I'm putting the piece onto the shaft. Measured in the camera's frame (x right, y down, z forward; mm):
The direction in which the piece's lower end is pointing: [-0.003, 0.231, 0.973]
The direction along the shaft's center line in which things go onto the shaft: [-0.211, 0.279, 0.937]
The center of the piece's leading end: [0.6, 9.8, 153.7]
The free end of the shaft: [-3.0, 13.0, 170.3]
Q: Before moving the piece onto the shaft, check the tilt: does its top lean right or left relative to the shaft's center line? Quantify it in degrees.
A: left, 12°
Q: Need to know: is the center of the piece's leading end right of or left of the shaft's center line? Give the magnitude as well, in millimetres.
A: 0 mm
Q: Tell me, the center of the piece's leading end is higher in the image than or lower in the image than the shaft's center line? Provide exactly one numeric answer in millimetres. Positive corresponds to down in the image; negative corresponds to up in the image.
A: 2
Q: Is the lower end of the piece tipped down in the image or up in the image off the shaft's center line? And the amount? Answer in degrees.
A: up, 3°
